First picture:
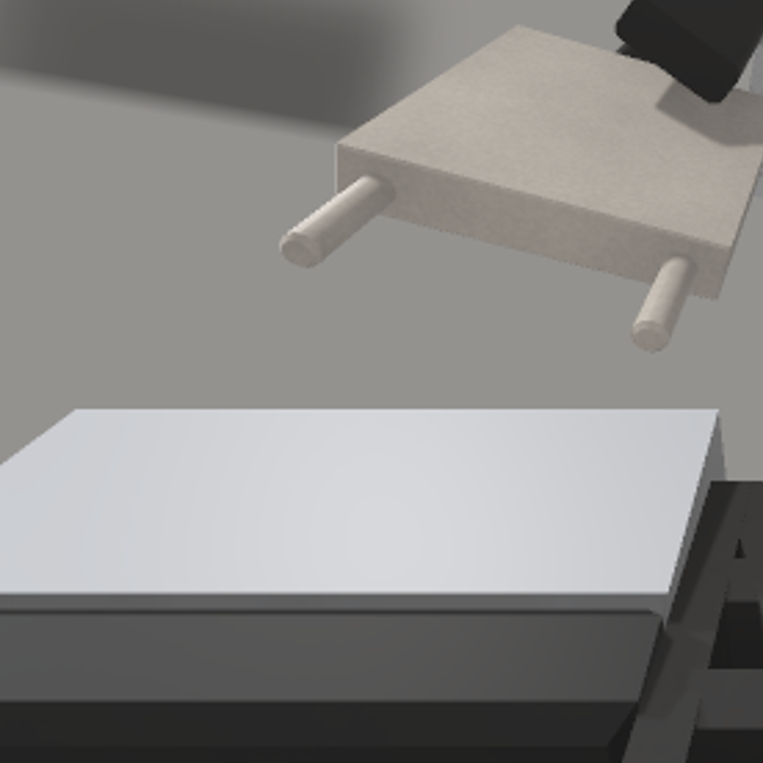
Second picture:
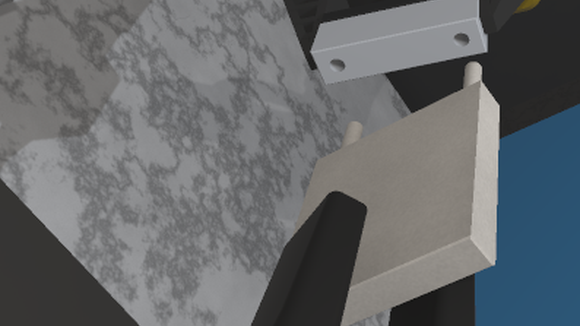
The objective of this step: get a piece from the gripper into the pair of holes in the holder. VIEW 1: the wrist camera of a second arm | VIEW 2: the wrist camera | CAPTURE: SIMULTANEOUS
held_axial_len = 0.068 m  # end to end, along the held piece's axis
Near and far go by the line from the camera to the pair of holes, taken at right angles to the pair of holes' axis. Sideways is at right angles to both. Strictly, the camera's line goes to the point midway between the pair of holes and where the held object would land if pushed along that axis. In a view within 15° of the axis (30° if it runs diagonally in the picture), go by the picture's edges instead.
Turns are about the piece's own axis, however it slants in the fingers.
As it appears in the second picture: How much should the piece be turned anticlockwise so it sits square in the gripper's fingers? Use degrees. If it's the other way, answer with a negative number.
+23
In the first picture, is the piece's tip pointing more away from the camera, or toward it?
toward
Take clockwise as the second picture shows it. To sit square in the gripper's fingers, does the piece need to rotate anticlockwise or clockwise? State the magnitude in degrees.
23° anticlockwise
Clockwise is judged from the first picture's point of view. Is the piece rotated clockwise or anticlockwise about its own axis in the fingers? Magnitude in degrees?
23° anticlockwise
